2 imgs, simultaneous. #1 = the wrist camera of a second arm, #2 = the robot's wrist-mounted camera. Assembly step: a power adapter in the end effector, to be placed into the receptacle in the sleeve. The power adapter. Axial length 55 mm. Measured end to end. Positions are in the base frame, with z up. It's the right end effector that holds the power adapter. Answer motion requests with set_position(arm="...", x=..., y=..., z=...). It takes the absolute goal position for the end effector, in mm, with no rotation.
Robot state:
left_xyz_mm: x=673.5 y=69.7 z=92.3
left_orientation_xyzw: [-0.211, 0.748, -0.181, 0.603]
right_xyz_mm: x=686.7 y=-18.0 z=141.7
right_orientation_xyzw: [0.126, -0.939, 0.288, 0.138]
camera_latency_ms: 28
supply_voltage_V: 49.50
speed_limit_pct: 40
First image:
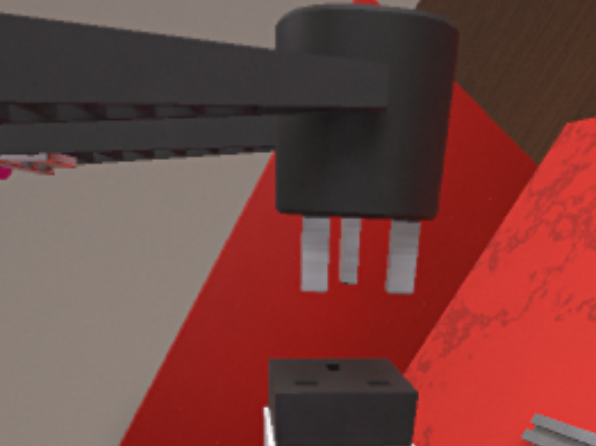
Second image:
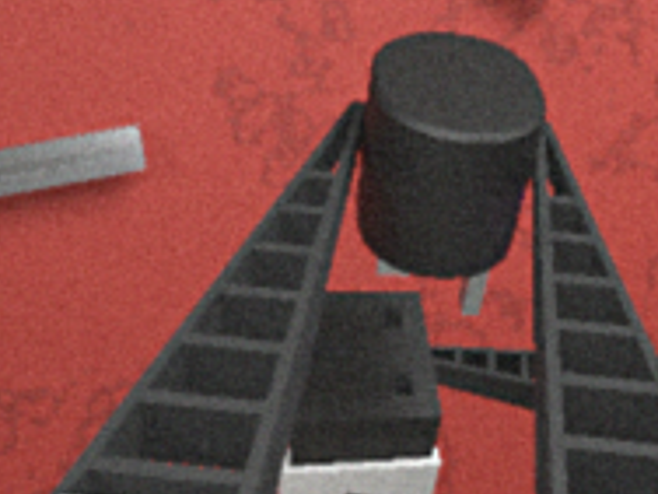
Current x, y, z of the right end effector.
x=686.7 y=-18.0 z=141.7

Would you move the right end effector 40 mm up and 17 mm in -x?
set_position(arm="right", x=669.7, y=-18.0, z=181.7)
